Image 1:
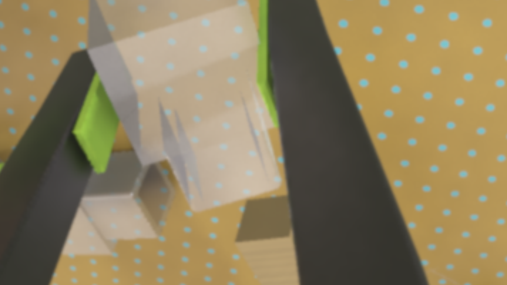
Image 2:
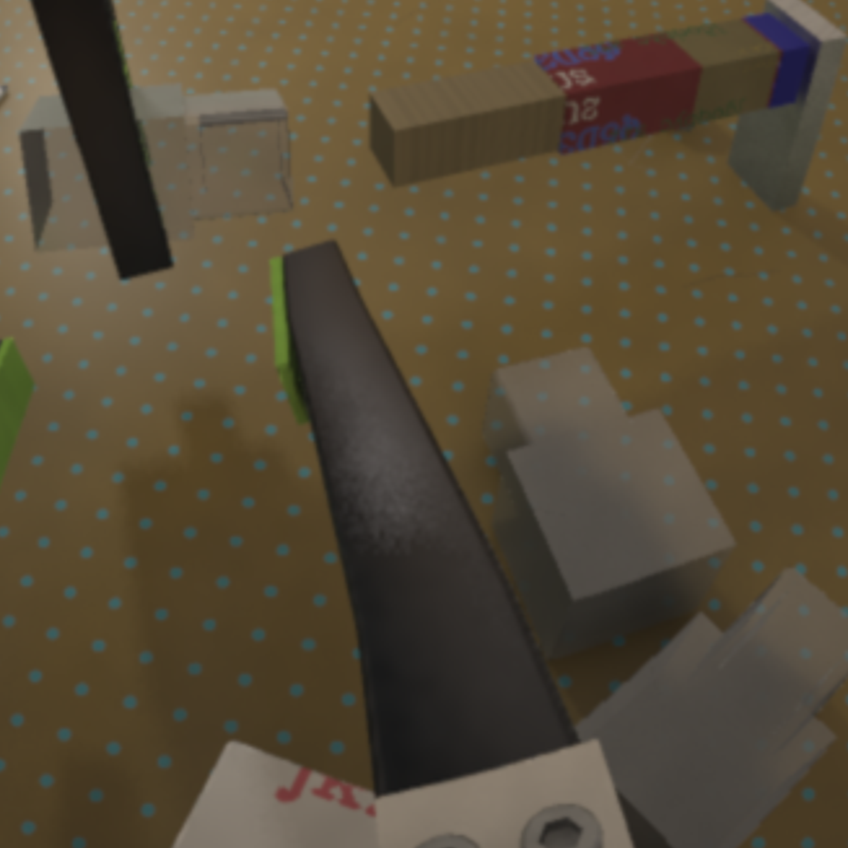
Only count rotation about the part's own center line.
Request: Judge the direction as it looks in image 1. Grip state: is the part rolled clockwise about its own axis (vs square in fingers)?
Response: No
